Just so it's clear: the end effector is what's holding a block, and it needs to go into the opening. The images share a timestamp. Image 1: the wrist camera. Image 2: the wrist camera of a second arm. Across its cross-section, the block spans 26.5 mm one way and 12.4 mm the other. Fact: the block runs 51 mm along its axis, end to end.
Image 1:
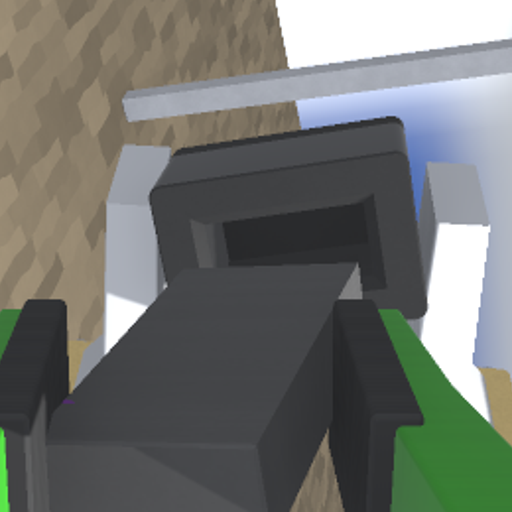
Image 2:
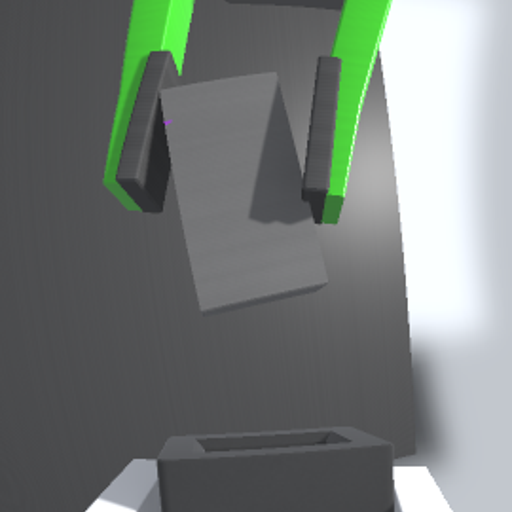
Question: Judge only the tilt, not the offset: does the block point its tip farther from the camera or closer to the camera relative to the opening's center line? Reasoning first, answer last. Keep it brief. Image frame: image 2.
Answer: If it were straight, the block would be seen about 98° from end-on
It's seen about 95° from end-on
Its rear end leans 98 - 95 = 3° closer to the camera, so its tip points farther from the camera
So: Farther
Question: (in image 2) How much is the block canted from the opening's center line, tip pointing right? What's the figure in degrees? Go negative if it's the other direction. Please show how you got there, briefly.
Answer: Tip at (263, 301)
50 mm back along its center line: (218, 97)
If it were straight, that would be at (261, 96)
The difference has a component of 42.5 px left
At about 4.24 px/mm, that's 42.5 / 4.24 = 10.0 mm
Its rear end leans asin(10.0 / 50) = 12° that way, so its tip points right
So: 12
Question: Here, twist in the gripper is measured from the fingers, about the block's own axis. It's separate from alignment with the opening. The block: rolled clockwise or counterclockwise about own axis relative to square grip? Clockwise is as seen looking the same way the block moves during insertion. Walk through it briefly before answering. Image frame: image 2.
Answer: Across its tip, its midline runs from (202, 315) to (322, 288)
Square in the fingers, that would run from (203, 316) to (323, 286)
So it's rolled about 10° counterclockwise
So: Counterclockwise
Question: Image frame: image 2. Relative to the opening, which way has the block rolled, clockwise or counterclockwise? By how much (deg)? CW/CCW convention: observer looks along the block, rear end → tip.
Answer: Clockwise, 1°
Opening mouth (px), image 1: (288, 253)
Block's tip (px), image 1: (274, 303)
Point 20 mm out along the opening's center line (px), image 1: (280, 296)
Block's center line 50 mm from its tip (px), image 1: (152, 486)
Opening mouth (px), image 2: (269, 441)
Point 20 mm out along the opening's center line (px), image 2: (265, 344)
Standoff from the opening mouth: 29.4 mm
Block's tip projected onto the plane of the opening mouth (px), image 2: (268, 439)
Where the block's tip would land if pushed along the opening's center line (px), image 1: (287, 240)
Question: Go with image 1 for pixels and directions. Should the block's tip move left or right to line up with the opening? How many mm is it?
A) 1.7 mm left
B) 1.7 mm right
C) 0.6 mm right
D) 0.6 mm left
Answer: C
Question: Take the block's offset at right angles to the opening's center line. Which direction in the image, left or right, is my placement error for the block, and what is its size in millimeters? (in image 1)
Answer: Left, 0.6 mm
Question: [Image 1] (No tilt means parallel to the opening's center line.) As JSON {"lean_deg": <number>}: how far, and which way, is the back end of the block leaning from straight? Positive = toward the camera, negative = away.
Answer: {"lean_deg": -5}
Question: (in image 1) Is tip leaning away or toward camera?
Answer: toward
